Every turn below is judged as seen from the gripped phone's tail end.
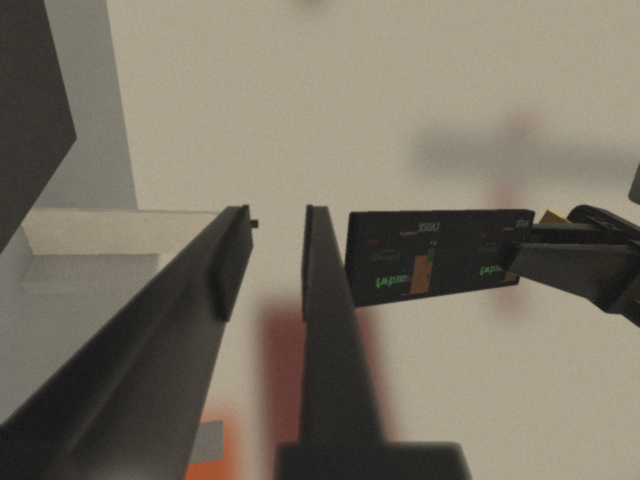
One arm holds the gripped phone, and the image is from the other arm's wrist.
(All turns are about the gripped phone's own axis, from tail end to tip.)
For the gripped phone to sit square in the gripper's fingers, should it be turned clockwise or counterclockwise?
counterclockwise
